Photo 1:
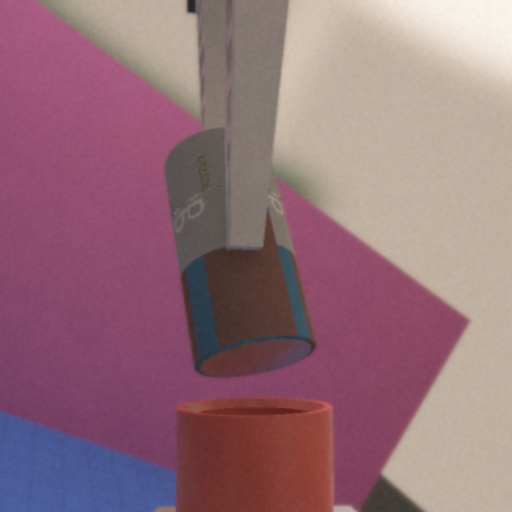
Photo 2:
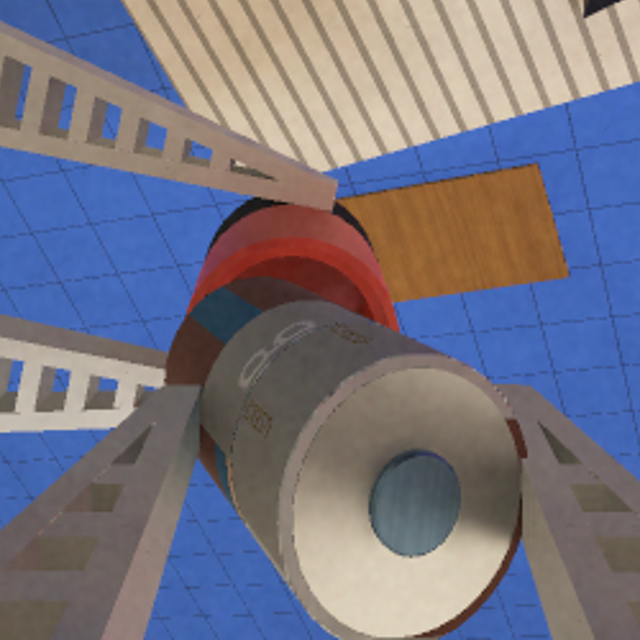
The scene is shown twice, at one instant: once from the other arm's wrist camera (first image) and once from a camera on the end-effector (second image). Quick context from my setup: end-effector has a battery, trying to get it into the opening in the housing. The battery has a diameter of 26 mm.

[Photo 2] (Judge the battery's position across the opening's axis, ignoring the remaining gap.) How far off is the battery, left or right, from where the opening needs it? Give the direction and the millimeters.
5.2 mm left

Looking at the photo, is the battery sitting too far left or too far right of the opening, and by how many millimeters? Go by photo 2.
Too far left, 5.2 mm

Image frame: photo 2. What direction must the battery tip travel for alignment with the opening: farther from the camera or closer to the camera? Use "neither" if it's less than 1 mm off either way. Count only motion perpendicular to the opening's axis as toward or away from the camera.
neither

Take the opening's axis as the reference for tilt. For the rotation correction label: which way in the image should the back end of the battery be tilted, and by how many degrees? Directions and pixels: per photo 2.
Left, 19°

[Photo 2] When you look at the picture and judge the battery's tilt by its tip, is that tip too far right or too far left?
The tip is too far left.

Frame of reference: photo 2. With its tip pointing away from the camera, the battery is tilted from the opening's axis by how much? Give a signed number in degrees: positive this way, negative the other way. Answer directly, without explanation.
+8

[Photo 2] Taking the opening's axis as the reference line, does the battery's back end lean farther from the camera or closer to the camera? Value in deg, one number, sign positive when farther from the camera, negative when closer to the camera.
-8
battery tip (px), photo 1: (256, 359)
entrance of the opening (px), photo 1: (253, 405)
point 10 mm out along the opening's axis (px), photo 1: (253, 359)
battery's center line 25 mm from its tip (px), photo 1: (235, 255)
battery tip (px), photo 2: (254, 369)
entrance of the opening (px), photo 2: (290, 346)
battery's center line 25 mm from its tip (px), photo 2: (316, 420)
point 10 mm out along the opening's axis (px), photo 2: (290, 371)
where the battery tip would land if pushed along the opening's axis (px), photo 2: (257, 344)
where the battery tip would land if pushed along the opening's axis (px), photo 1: (256, 408)
